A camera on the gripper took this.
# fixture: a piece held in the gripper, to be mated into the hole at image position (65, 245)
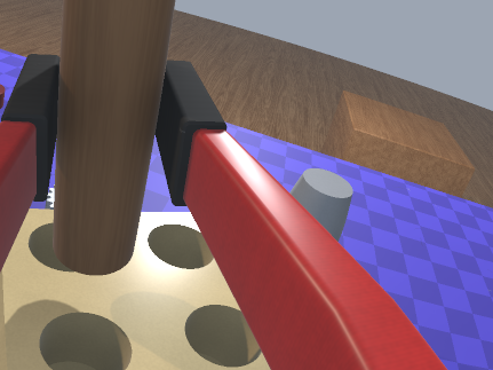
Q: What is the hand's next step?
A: Swing the piece's tail end 5° to the right and 7° further from the camera, pivoting on its lower end. Shift the piece 8.7 mm to the left and 13.8 mm further from the camera. Then guide it straight in.

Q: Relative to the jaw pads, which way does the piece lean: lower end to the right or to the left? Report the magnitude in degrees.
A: Left, 2°
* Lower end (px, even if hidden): x=92, y=249
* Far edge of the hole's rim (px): x=71, y=223
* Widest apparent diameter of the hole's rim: 75 px
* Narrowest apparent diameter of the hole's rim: 48 px
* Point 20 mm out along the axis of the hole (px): x=74, y=199
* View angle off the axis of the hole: 49°
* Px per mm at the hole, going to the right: 3.0

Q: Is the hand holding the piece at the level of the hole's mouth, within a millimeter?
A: No
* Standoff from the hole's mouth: 12.8 mm
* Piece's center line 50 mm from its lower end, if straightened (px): x=126, y=97
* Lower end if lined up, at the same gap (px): x=71, y=216
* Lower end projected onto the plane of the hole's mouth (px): x=86, y=278
